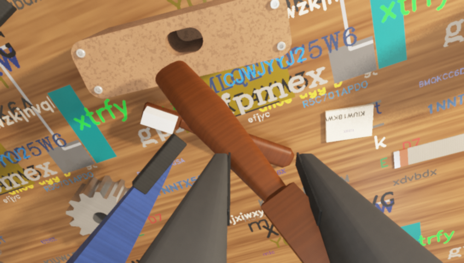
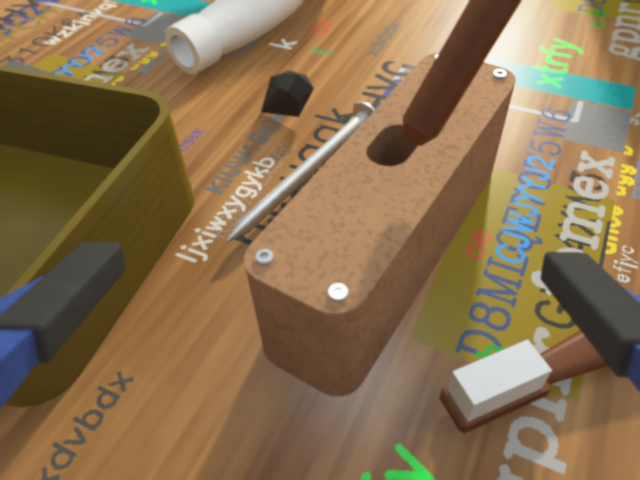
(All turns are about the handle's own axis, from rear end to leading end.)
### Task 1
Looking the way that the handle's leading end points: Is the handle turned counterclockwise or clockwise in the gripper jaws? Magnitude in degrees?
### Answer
counterclockwise, 20°
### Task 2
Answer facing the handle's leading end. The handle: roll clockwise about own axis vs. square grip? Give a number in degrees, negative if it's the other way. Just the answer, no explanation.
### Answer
20
